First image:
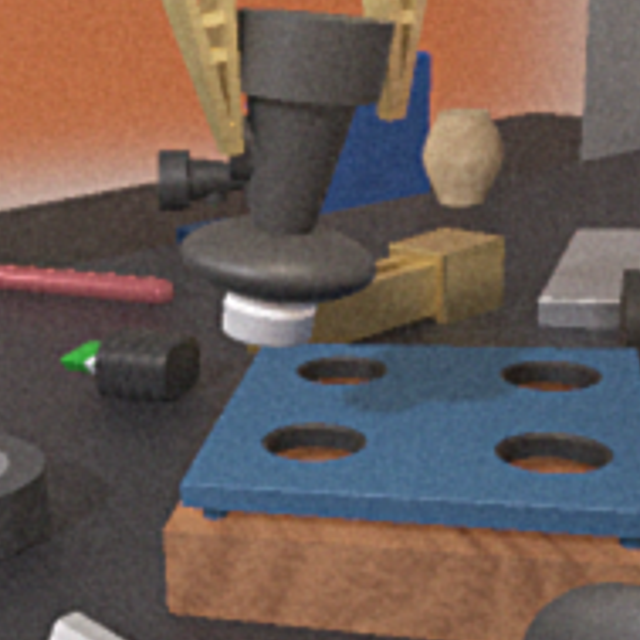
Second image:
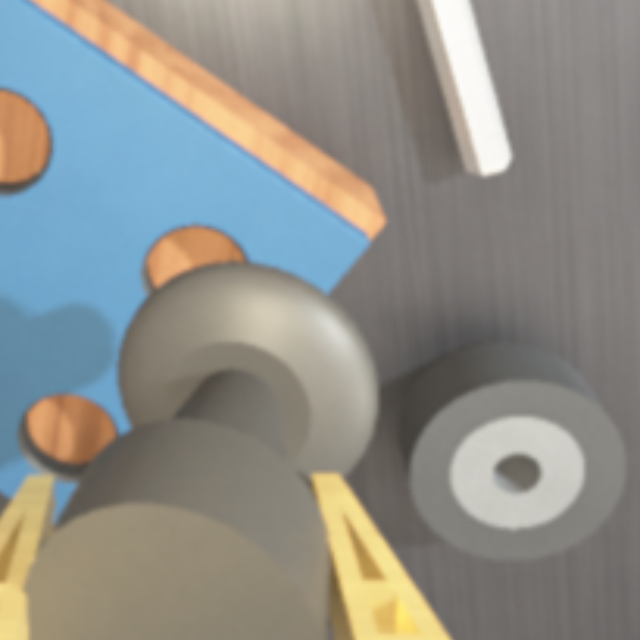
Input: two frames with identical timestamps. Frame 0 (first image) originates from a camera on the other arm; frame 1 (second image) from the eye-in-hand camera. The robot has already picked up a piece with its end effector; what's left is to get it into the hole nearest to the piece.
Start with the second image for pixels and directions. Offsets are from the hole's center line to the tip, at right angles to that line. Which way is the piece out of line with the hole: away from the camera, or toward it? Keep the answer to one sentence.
It is out of line toward the camera.
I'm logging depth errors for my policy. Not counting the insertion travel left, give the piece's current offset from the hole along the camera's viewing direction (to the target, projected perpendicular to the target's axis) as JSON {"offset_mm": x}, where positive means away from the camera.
{"offset_mm": -2.8}
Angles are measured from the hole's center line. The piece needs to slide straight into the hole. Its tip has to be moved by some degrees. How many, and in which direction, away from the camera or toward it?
3 degrees, toward the camera.
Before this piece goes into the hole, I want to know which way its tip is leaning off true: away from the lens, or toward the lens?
Away from the lens
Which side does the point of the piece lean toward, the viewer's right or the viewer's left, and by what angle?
The viewer's right, 9°
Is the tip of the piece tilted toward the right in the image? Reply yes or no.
yes
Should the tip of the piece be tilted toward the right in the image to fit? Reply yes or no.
no
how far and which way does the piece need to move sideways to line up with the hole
11.0 mm left
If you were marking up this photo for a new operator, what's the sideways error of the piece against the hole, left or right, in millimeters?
Right, 11.0 mm
